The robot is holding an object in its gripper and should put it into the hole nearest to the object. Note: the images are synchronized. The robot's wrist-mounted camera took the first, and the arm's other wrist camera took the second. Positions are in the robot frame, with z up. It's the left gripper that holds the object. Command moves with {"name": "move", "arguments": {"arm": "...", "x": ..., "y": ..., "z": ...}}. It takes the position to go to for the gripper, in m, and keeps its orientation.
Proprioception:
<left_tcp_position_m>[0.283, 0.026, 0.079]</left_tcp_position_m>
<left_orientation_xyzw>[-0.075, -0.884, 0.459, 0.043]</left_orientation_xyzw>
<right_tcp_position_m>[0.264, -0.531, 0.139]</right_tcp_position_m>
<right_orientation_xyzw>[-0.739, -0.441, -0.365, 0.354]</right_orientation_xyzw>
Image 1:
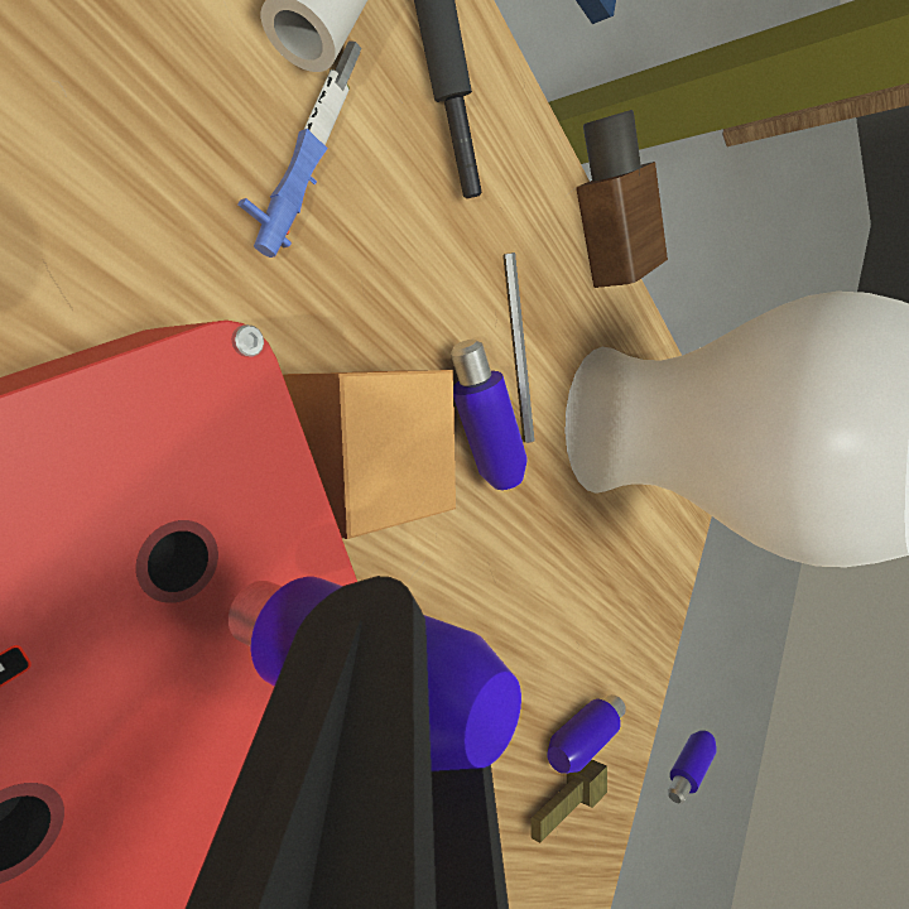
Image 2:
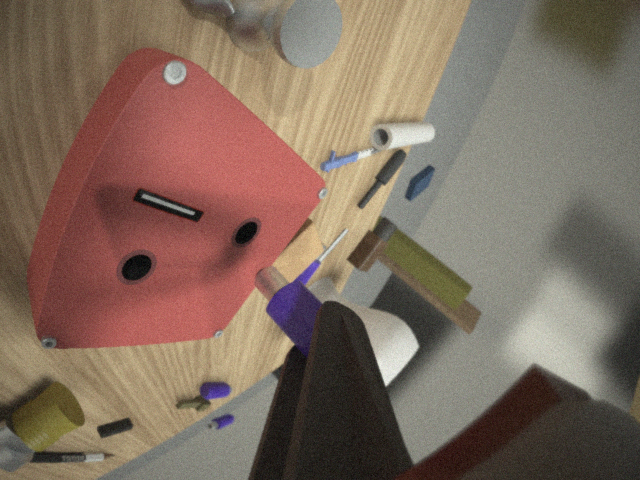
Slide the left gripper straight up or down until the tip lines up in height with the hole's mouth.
{"name": "move", "arguments": {"arm": "left", "x": 0.283, "y": 0.026, "z": 0.062}}
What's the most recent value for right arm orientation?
[-0.739, -0.441, -0.365, 0.354]
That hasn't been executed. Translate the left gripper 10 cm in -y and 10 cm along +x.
{"name": "move", "arguments": {"arm": "left", "x": 0.383, "y": -0.074, "z": 0.079}}
